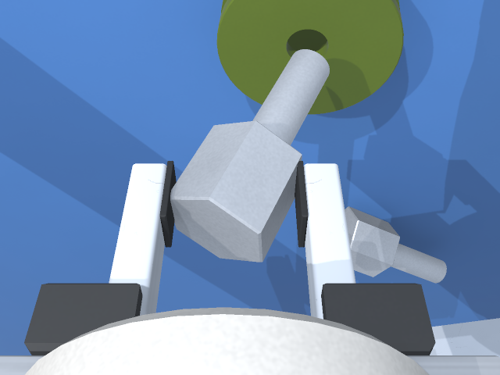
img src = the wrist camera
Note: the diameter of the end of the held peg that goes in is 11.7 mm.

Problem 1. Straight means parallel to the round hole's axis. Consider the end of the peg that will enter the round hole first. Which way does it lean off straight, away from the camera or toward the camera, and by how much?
Toward the camera, 1.8°
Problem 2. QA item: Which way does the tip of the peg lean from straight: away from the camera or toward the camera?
The tip leans 1.8° toward the camera.
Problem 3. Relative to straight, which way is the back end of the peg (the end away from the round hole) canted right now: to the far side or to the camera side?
Far side
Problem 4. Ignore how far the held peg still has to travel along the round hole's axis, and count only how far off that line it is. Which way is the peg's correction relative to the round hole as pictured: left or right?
Left
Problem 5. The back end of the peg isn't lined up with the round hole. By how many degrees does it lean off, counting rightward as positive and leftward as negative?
-21.3°
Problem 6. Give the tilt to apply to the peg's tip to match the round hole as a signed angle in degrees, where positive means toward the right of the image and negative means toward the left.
-21.3°
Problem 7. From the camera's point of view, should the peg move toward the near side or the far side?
Toward the far side.
